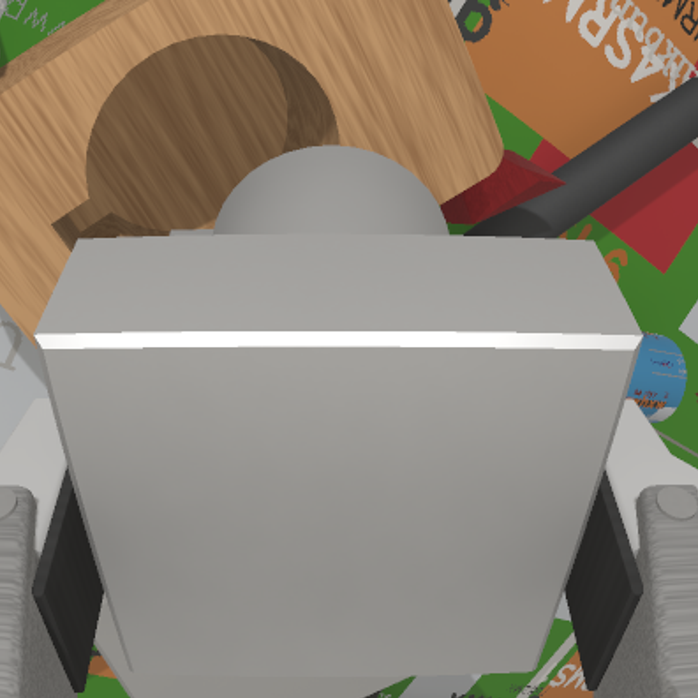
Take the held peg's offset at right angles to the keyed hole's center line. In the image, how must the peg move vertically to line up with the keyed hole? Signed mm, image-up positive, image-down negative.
+15.2 mm

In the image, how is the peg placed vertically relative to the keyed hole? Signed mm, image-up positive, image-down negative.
-15.2 mm

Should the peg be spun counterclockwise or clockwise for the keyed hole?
Counterclockwise

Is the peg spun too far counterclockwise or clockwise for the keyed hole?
Clockwise

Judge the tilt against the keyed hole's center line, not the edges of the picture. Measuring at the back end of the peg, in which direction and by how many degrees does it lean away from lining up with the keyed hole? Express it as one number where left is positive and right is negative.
+20°

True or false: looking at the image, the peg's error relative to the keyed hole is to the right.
True

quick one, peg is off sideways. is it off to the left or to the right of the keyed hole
to the right

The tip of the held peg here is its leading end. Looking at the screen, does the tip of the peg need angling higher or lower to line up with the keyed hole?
Lower
